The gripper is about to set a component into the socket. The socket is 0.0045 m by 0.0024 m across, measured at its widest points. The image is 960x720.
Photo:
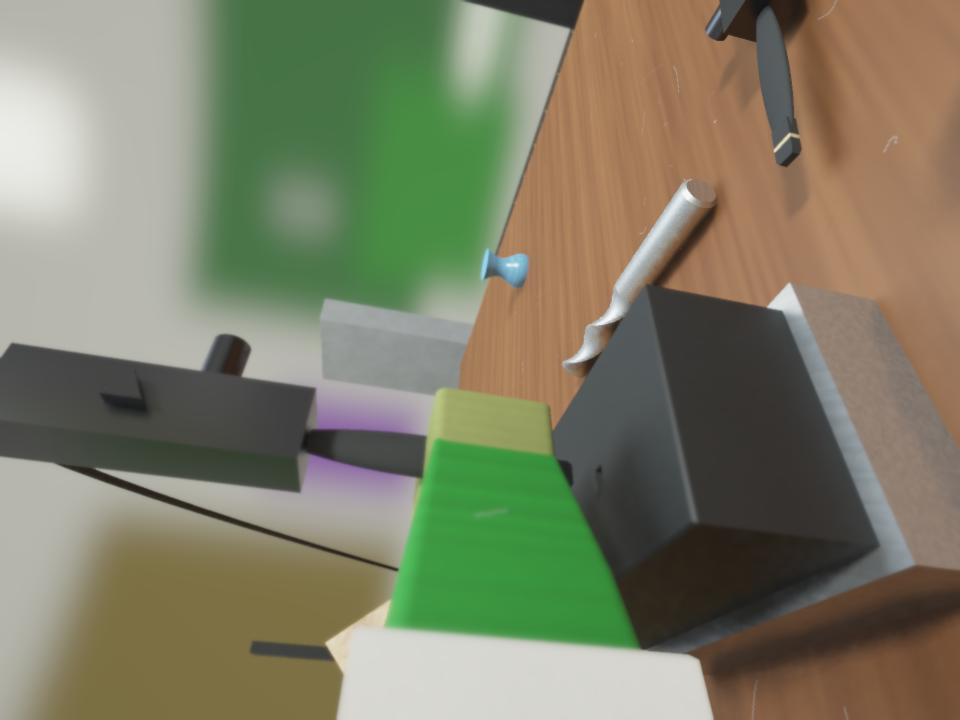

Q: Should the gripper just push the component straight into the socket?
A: Yes. It's lined up and straight, so guide it straight in.

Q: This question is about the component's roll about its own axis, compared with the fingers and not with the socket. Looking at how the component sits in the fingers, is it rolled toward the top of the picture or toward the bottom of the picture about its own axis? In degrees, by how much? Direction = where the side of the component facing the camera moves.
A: down, 6 degrees

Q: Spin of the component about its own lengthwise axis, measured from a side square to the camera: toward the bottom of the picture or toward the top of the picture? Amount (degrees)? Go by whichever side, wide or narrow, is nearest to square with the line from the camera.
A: up, 29 degrees
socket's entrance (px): (599, 481)
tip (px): (571, 476)
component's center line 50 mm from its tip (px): (227, 430)
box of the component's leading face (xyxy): [568, 464, 573, 488]
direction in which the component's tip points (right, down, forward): [0.98, 0.16, 0.15]
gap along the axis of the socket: 4.5 mm
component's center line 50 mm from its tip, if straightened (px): (227, 429)
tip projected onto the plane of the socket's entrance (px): (599, 480)
